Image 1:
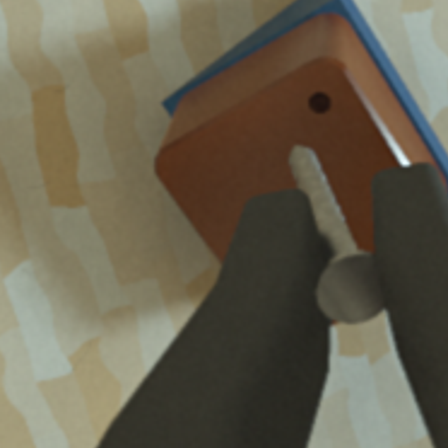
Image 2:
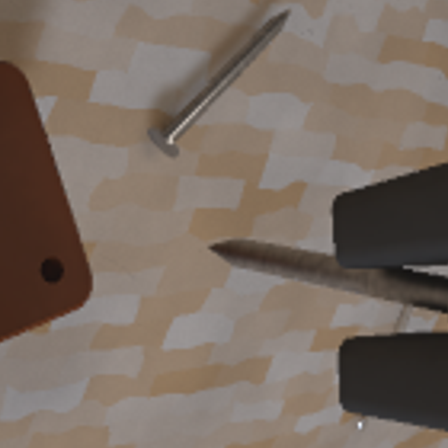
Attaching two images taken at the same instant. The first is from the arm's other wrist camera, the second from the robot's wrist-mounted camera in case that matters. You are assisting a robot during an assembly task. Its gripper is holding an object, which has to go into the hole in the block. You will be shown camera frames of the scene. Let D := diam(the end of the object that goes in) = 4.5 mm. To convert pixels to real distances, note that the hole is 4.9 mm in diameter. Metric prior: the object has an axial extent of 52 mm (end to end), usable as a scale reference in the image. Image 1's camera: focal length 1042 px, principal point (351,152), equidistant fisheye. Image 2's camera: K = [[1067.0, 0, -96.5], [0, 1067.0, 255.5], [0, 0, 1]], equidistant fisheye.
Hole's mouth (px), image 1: (319,103)
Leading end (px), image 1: (296,146)
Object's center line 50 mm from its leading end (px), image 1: (352,282)
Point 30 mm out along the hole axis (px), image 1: (315,162)
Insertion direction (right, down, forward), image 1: [0.00, -0.40, 0.92]
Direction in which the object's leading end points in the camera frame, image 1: [-0.19, -0.35, 0.92]
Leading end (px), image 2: (210,247)
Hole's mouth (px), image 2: (52,270)
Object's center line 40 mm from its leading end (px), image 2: (405,286)
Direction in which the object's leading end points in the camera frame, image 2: [-0.38, -0.13, 0.91]
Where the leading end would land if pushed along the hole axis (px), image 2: (82,262)
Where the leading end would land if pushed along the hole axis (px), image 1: (305,74)

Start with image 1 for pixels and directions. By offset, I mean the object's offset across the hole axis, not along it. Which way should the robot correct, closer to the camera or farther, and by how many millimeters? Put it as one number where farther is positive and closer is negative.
+5.8 mm

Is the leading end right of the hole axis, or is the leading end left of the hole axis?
Left

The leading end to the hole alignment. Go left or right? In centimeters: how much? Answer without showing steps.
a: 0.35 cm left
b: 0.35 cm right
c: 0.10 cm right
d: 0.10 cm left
b

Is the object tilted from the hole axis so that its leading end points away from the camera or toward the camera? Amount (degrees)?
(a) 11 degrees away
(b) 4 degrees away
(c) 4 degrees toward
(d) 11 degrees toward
b

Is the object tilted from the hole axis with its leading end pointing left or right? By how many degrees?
Left, 11 degrees
